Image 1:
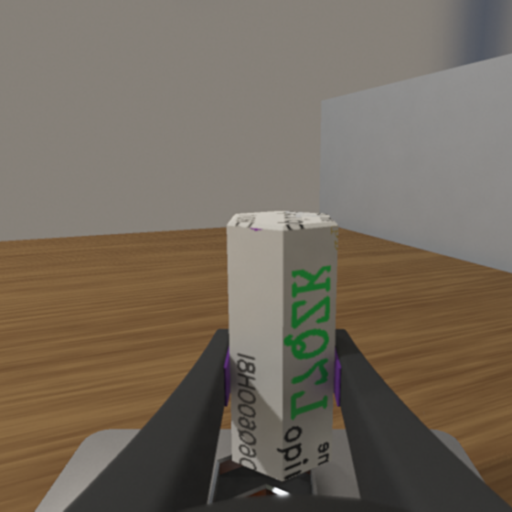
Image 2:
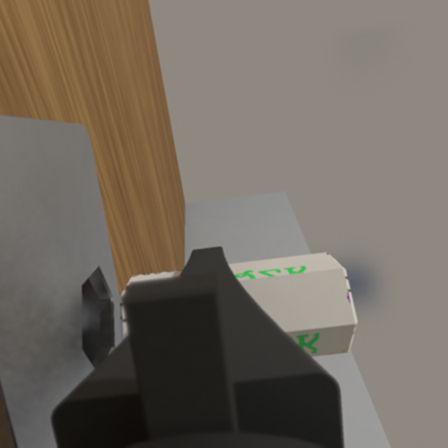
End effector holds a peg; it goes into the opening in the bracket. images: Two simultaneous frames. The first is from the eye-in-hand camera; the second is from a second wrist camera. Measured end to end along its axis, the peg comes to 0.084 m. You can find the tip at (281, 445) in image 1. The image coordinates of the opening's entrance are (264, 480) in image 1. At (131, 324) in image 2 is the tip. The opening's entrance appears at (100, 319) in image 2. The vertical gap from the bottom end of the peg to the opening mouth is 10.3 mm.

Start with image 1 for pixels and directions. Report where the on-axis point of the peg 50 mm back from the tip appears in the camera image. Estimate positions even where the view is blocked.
(281, 315)
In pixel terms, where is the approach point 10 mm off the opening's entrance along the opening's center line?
(264, 455)
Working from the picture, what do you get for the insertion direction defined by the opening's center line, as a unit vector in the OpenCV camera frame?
[0.00, 0.98, 0.20]
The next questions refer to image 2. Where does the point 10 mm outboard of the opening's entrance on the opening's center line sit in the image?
(125, 316)
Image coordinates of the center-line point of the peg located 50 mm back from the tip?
(254, 310)
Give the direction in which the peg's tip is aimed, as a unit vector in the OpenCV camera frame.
[-0.99, 0.12, 0.03]
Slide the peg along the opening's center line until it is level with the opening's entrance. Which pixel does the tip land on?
(106, 327)
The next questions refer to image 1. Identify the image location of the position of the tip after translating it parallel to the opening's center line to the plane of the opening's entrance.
(281, 469)
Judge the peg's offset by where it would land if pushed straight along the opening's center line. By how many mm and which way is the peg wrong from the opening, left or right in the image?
6.3 mm right
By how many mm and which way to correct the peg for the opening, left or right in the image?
6.3 mm left
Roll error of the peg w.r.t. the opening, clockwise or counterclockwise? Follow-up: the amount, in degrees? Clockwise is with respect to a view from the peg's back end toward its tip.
0°
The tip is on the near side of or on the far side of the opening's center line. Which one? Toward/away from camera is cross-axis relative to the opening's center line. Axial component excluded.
far side
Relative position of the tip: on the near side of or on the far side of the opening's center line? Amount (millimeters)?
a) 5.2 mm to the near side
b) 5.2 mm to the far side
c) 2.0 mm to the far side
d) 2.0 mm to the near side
b
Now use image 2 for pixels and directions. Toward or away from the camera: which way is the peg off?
Away from the camera
